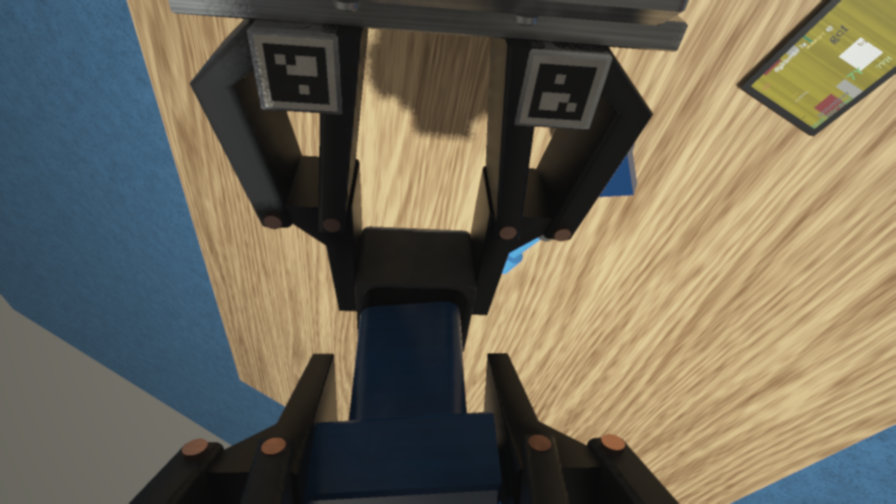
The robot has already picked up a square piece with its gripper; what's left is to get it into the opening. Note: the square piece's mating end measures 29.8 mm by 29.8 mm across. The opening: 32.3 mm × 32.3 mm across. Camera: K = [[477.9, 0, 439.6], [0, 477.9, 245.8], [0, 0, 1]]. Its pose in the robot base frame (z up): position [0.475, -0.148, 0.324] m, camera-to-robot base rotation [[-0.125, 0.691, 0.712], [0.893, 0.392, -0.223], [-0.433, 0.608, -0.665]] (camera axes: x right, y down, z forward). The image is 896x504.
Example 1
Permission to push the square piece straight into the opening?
Not yet. Turn the square piece 9° clockwise, as seen from its rear end. Then push it straight in.

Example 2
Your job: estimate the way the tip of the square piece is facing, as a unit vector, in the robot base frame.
[0.04, -0.46, -0.89]

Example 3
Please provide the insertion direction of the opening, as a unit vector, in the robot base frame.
[0.04, -0.46, -0.89]

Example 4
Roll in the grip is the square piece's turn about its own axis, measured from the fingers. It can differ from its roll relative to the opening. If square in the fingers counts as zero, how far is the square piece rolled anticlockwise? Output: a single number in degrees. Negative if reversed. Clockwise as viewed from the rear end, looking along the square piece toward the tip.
+7

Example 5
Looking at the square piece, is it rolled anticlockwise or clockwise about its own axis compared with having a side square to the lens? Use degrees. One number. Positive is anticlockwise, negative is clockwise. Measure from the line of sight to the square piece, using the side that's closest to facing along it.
+7

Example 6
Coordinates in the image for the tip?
(413, 334)

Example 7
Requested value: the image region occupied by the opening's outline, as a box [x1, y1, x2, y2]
[362, 287, 469, 352]

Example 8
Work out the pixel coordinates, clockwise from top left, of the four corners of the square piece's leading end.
(357, 307), (458, 300), (463, 357), (374, 363)

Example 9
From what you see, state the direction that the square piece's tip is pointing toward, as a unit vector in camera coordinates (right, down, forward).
[-0.03, -0.69, 0.72]

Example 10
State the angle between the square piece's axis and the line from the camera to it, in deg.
54°

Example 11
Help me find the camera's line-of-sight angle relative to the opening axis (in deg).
53°

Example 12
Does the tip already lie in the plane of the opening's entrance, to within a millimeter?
no

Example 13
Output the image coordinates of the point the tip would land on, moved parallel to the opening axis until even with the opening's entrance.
(413, 321)
